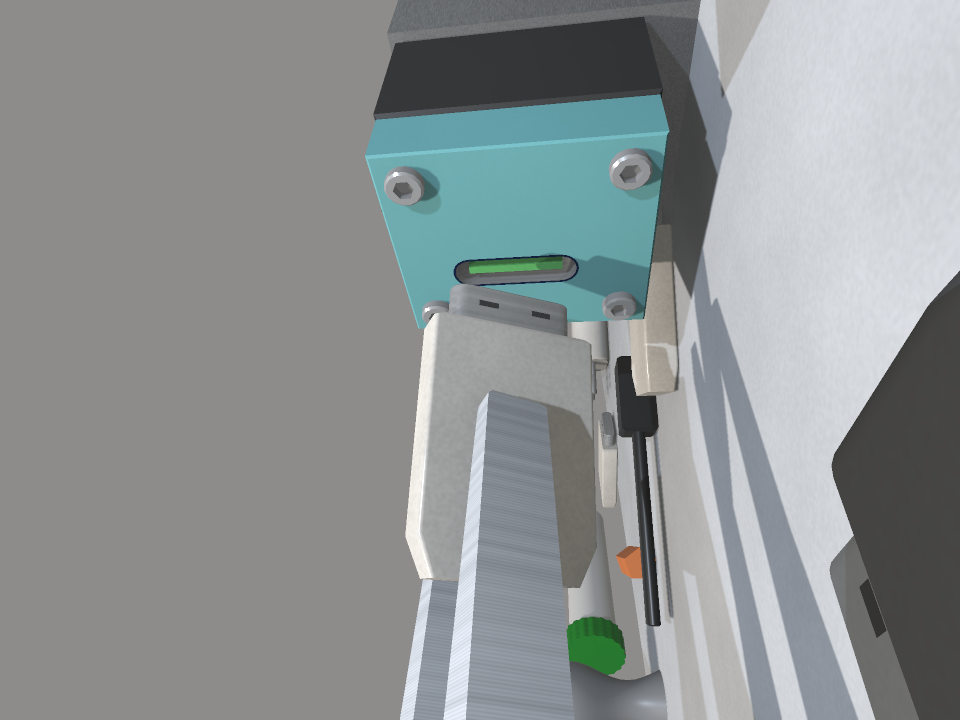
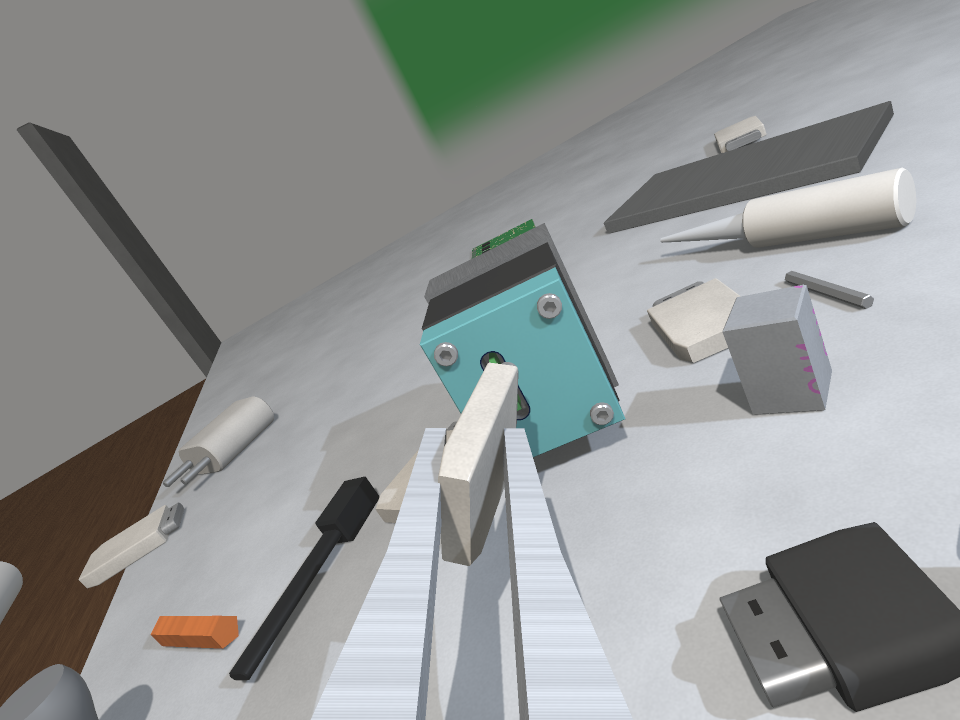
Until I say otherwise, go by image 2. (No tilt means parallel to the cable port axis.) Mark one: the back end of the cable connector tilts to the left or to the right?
left
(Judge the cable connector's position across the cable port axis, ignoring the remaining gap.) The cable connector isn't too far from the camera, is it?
No, it isn't.
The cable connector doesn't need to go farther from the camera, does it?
Yes, it does.
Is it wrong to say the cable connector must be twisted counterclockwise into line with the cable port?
No
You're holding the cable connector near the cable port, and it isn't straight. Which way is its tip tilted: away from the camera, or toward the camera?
toward
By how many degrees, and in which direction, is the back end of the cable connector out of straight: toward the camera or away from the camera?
5°, away from the camera
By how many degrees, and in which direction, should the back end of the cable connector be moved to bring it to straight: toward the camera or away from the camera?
5°, toward the camera
